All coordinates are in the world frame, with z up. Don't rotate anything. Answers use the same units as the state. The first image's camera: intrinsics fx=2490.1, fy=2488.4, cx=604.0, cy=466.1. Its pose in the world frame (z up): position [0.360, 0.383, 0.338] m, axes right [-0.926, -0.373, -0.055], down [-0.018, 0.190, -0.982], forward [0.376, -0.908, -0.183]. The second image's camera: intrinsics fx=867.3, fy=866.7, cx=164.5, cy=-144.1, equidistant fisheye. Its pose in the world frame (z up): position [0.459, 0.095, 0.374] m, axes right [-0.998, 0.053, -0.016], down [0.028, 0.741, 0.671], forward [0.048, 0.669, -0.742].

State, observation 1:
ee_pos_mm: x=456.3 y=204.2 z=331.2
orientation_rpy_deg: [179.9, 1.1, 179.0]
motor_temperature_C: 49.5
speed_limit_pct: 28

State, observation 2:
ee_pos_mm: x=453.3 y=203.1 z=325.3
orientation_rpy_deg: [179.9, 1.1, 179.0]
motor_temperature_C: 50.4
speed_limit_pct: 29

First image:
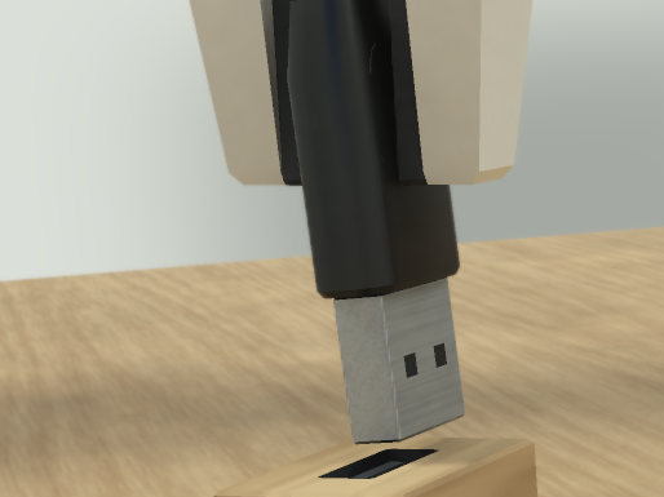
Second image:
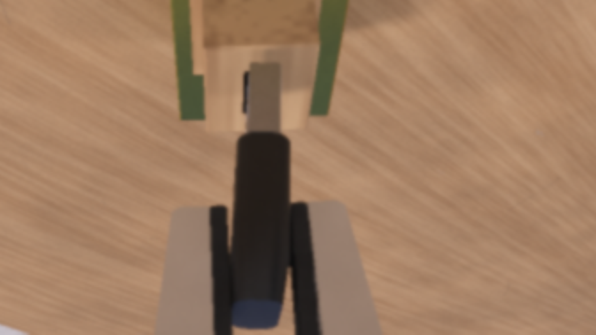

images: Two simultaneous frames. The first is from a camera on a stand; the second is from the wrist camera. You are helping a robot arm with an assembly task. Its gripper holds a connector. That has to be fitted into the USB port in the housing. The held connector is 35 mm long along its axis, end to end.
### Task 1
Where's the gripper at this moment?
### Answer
x=453.3 y=203.1 z=325.3
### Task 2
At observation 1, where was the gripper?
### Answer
x=456.3 y=204.2 z=331.2
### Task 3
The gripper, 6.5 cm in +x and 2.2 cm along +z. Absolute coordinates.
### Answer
x=518.3 y=203.1 z=347.3
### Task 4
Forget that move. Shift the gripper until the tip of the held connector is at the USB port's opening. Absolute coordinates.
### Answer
x=453.6 y=208.2 z=323.5
